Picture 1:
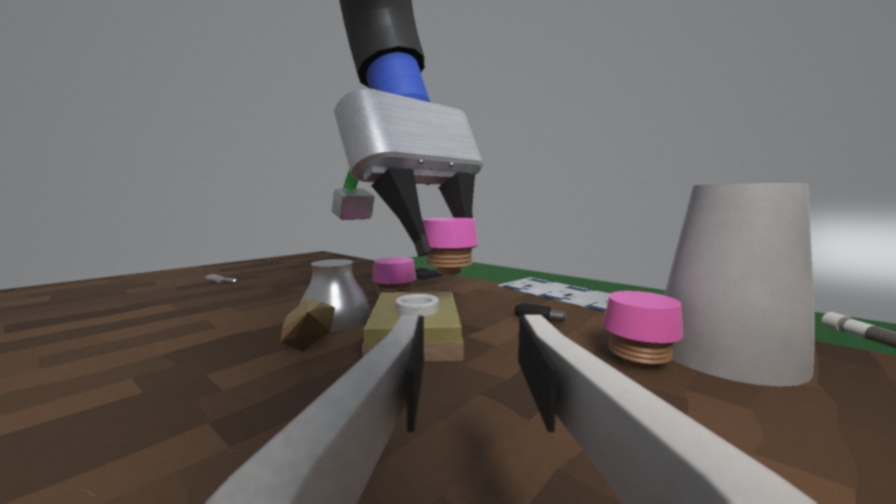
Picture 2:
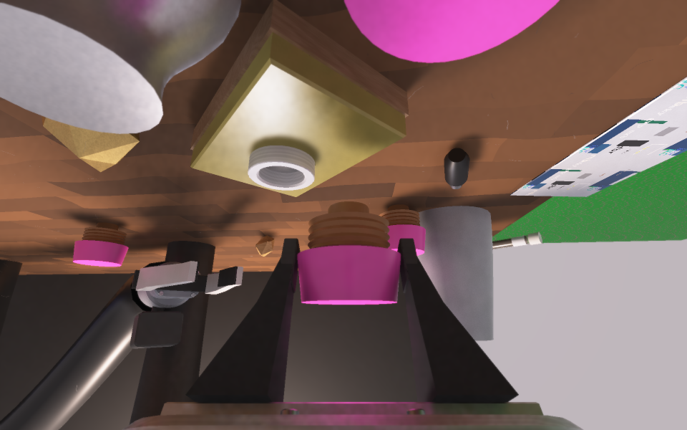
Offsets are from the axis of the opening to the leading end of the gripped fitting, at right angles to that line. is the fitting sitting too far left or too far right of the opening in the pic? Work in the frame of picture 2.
too far right
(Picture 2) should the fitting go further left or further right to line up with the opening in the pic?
further left
